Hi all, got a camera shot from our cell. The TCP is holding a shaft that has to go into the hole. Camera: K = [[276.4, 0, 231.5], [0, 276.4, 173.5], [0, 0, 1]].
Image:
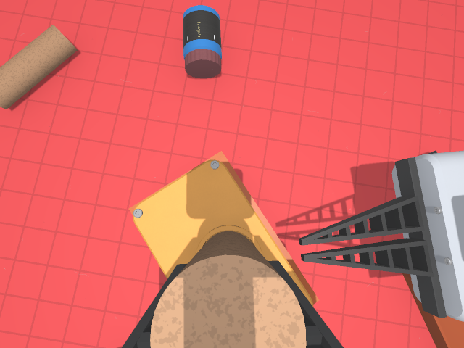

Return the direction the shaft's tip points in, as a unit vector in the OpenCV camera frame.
[-0.01, 0.15, 0.99]
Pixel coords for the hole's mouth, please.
[228, 260]
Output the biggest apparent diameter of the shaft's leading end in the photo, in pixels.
58 px
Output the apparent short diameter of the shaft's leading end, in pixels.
56 px
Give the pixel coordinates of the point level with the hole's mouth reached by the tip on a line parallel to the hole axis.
[228, 258]
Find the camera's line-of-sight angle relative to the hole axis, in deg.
9°
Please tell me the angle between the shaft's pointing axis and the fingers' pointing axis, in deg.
29°
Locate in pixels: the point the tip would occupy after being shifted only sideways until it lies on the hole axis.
[228, 262]
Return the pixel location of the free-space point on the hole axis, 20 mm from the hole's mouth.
[229, 266]
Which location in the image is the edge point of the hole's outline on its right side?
[258, 260]
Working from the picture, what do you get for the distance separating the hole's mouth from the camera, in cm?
16.8 cm
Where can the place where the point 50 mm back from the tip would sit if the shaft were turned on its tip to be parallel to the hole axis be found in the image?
[229, 279]
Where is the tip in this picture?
[228, 259]
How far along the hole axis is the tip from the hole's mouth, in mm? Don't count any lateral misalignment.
Can't tell exactly when looking along the axis: about 1 to 18 mm. A look from the side would settle it.
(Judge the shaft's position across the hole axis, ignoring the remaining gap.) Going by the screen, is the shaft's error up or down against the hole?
The error is up on the screen.
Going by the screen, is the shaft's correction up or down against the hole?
The correction is down on the screen.
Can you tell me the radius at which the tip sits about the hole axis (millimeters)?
1.3 mm
